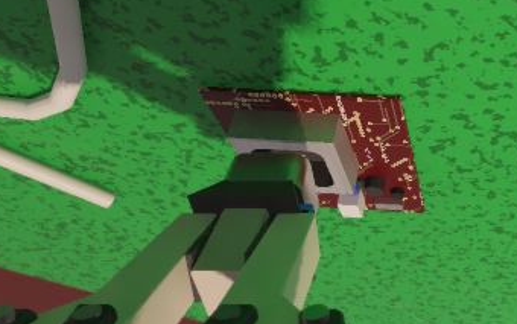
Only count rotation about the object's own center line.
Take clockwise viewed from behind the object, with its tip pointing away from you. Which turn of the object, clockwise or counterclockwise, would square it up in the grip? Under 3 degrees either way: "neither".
neither

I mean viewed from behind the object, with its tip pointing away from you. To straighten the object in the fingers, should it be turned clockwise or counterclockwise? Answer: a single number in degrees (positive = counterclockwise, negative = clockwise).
0

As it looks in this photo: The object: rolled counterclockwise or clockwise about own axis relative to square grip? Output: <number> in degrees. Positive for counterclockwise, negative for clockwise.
0
